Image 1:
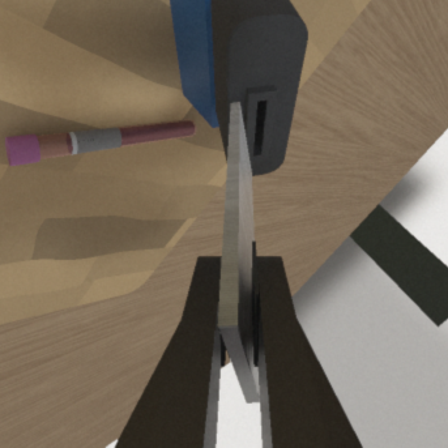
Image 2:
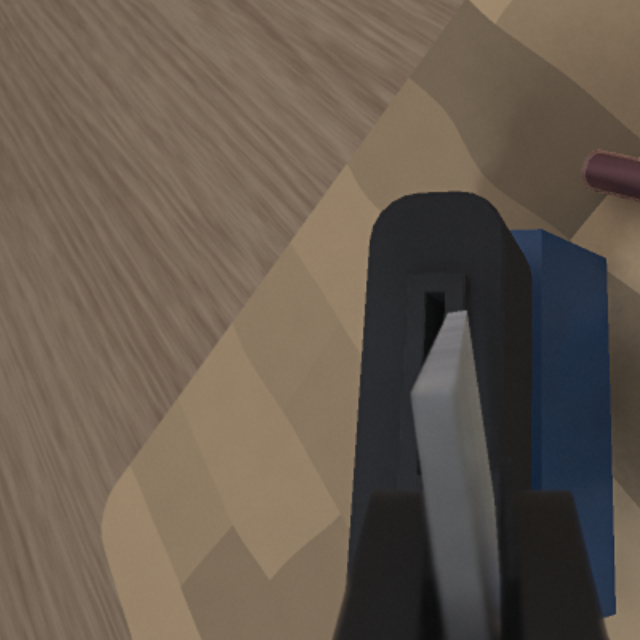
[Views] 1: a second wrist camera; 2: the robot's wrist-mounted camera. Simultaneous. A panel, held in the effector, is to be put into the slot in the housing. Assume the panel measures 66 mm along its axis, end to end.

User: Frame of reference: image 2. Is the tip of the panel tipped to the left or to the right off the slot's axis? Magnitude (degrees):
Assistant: Left, 11°

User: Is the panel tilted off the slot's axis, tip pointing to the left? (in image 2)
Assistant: Yes

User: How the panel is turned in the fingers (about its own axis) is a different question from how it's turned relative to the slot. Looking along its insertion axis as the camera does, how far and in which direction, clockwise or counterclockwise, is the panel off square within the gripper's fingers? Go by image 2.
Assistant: It's 8° counterclockwise off square in the fingers.

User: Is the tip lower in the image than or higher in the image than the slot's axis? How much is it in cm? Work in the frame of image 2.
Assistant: Lower, 0.46 cm

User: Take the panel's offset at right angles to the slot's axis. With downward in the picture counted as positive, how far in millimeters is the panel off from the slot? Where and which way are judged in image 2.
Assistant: +4.6 mm

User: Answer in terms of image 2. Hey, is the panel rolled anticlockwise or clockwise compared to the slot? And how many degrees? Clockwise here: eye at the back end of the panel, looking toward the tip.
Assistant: Anticlockwise, 8°

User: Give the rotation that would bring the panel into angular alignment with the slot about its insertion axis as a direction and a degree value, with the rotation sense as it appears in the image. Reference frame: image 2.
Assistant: clockwise 8 deg

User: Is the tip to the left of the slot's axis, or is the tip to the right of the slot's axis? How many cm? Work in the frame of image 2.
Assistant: Right, 0.79 cm

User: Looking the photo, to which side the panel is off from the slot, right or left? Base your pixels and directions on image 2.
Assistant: Right

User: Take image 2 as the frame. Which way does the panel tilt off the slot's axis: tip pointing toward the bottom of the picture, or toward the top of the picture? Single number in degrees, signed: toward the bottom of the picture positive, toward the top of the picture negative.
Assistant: -14

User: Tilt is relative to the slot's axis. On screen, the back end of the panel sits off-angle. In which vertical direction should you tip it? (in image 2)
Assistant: Up
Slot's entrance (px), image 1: [259, 131]
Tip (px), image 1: [241, 139]
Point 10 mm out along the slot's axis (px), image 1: [266, 152]
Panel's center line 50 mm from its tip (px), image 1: [242, 278]
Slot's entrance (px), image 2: [431, 379]
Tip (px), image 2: [471, 406]
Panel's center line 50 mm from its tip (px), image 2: [466, 523]
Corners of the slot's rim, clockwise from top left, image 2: [426, 291], [444, 291], [437, 474], [417, 473]
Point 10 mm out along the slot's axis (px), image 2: [414, 373]
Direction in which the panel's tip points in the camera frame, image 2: [0.00, 0.06, 1.00]
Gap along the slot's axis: 0.67 cm
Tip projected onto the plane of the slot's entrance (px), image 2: [479, 408]
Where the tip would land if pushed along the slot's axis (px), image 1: [238, 125]

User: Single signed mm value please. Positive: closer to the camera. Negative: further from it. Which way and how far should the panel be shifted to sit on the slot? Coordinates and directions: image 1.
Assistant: -6.1

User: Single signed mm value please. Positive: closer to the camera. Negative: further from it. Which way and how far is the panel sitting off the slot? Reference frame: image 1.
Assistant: 6.1
